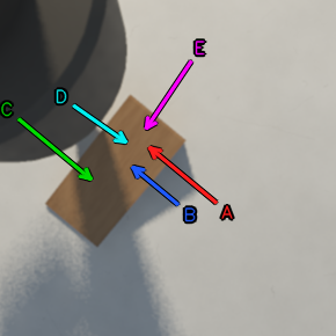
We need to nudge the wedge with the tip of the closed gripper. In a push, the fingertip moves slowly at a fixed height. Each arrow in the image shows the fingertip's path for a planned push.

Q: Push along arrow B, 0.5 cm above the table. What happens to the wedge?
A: It slides along with almost no turn.
